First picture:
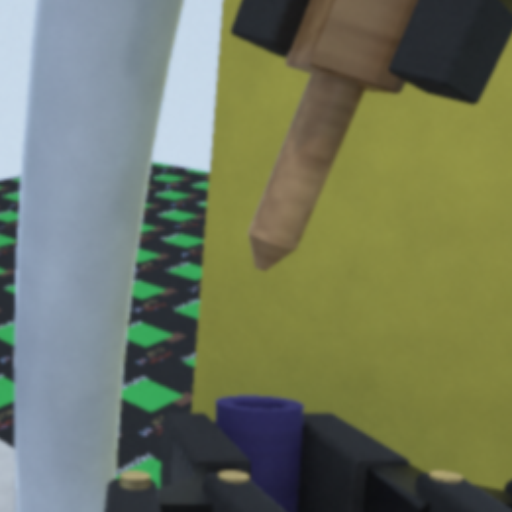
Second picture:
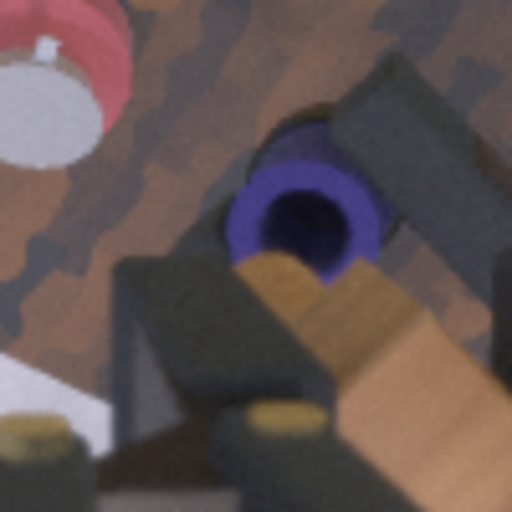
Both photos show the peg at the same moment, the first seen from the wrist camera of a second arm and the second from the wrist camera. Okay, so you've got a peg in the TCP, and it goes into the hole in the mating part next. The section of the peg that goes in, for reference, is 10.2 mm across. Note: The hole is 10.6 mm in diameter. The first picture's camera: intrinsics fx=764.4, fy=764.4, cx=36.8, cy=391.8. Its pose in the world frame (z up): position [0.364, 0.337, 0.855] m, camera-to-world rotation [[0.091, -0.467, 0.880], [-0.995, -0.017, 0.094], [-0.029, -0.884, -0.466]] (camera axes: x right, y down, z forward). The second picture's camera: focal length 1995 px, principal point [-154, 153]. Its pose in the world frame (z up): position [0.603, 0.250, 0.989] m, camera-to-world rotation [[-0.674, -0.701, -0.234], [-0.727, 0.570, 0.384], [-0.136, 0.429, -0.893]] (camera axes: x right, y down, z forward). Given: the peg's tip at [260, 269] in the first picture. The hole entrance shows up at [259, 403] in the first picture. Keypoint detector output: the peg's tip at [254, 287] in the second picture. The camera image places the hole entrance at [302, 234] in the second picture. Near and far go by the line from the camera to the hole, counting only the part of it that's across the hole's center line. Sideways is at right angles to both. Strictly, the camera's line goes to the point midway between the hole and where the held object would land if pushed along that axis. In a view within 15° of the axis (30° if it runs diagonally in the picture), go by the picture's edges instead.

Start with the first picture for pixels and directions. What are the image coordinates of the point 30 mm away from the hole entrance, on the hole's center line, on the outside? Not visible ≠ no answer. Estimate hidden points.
[266, 256]

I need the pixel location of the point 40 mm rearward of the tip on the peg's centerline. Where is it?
[345, 62]

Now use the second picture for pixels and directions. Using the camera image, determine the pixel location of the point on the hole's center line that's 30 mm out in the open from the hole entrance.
[266, 301]

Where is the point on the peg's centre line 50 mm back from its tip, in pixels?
[396, 437]

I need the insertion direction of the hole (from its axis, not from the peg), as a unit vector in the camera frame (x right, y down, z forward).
[0.34, -0.19, 0.92]

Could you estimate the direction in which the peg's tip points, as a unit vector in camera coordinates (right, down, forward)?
[-0.02, -0.17, 0.98]

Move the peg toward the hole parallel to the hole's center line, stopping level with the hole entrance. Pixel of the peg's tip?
[289, 227]

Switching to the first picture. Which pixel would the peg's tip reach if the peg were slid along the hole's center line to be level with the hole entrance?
[253, 401]

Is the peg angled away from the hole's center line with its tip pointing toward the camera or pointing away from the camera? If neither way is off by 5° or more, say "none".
Away

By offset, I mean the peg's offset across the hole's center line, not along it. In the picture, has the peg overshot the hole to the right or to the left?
It has overshot to the left.

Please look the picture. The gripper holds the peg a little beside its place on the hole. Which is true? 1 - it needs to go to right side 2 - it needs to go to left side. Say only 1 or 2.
1

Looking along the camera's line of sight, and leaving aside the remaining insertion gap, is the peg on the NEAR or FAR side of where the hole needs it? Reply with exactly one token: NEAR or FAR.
FAR

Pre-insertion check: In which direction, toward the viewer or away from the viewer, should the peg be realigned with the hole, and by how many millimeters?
Toward the viewer, 1.4 mm

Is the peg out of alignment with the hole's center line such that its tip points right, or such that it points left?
Left

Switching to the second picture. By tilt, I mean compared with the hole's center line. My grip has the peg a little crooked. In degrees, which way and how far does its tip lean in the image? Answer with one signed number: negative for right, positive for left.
18°

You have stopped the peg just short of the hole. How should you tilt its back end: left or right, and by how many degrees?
Left, 18°
